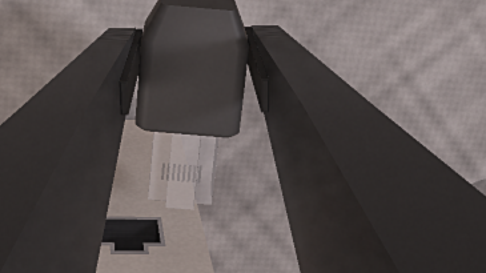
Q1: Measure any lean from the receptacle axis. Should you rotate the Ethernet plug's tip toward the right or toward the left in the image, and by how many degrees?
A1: Toward the left, 2.1°
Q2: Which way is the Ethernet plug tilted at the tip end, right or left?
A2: Right
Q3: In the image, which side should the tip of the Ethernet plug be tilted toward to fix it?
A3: Left
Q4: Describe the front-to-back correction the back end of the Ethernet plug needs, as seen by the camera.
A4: Leaning toward the camera
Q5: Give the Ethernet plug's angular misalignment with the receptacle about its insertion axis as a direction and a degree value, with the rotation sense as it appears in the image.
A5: clockwise 8.5 deg
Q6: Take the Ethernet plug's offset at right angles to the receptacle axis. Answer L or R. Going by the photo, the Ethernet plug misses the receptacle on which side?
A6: R
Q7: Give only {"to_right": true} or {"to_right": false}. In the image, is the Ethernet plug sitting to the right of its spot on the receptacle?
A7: {"to_right": true}
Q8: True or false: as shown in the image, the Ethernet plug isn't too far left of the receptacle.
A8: True
